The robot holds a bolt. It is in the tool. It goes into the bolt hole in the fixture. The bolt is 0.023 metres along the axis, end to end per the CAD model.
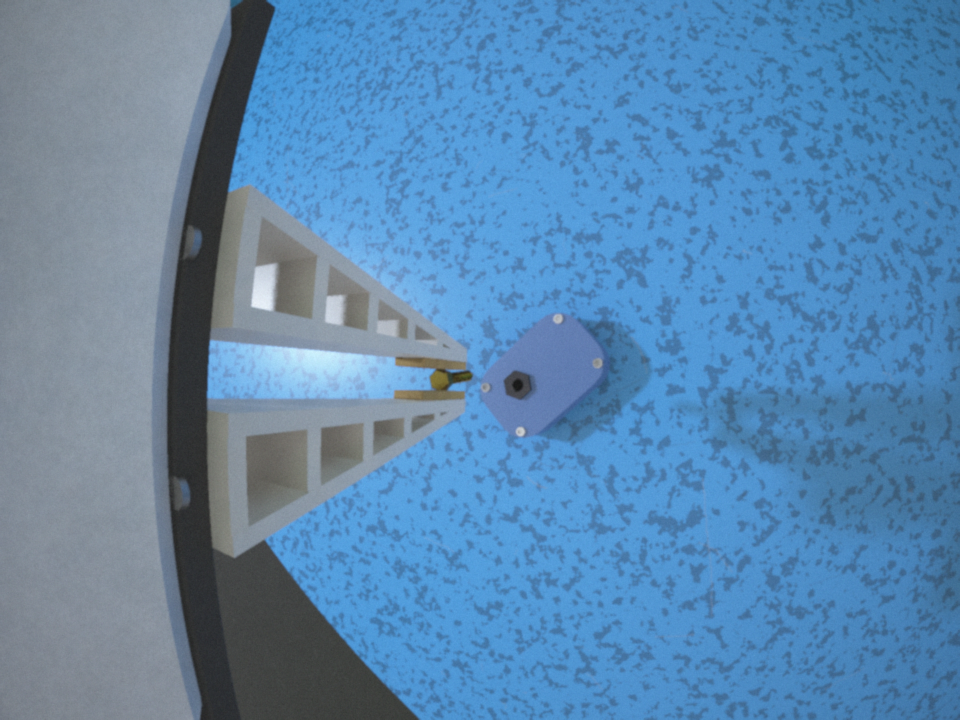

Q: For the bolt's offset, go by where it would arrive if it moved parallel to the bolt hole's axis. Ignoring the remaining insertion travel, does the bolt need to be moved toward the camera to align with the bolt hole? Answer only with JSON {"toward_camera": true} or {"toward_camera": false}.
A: {"toward_camera": true}
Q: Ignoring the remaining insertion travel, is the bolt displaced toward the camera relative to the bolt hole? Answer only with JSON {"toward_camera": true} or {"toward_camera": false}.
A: {"toward_camera": false}
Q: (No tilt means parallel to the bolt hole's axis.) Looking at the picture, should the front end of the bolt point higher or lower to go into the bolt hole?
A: lower
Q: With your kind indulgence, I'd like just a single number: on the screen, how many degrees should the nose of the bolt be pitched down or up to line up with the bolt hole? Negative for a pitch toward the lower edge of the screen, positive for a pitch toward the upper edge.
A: -5.1°
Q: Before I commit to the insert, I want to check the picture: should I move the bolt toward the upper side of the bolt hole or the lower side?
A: Move it toward the lower side in the picture.
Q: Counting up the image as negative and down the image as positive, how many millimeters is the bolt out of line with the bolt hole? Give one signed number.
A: -2.9 mm
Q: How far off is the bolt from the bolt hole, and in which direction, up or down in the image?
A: 2.9 mm up
